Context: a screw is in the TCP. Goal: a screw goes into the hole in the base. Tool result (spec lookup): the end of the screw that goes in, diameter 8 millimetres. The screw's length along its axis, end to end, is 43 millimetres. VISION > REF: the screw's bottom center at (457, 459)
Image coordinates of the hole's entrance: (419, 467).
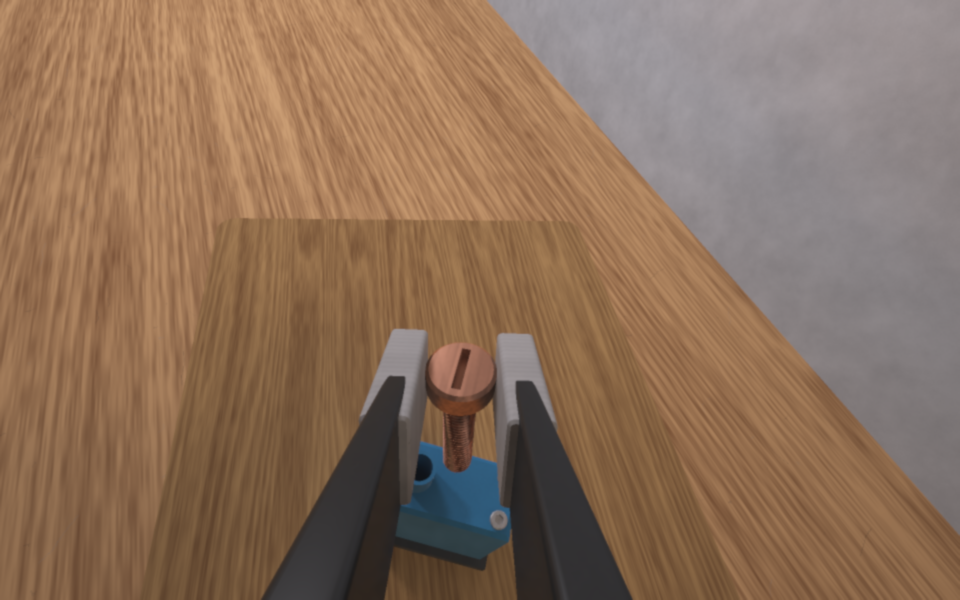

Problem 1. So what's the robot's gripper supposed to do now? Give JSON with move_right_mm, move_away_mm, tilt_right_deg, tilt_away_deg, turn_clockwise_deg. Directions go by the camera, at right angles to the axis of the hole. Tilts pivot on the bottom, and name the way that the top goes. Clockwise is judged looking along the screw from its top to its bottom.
{"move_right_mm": -9.9, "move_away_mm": 3.9, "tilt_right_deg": 10, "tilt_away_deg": -5, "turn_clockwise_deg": 0}
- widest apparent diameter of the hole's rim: 28 px
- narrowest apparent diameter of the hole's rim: 26 px
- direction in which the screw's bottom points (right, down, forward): [-0.06, 0.70, 0.71]
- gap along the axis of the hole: 3.48 cm
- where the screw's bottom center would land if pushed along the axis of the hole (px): (441, 489)
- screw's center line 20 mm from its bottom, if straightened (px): (469, 435)
